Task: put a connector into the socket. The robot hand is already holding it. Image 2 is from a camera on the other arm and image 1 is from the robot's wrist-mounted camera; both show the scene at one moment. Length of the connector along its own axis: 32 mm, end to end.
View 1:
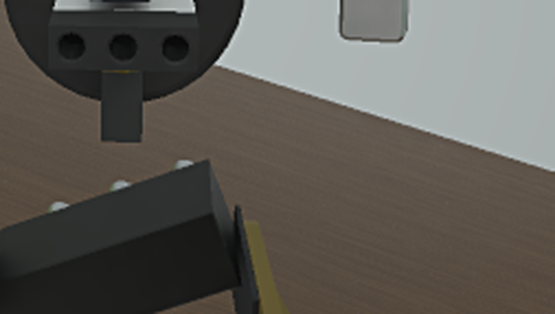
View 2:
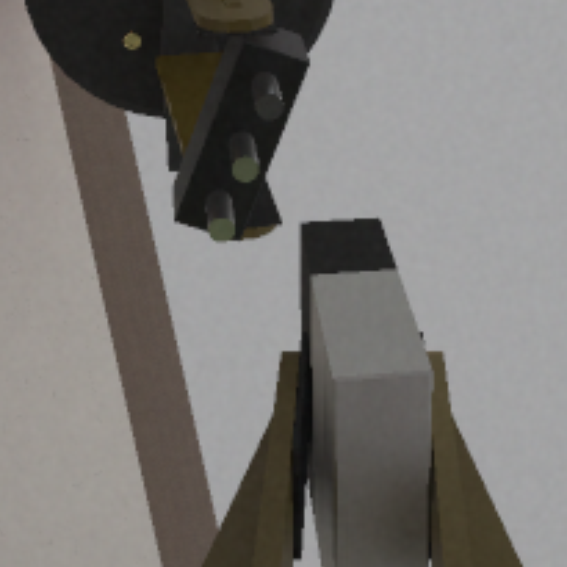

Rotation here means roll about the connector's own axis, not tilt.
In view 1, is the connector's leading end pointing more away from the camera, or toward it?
away
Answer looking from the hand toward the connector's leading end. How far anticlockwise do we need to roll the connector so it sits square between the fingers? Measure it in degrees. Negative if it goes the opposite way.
-22
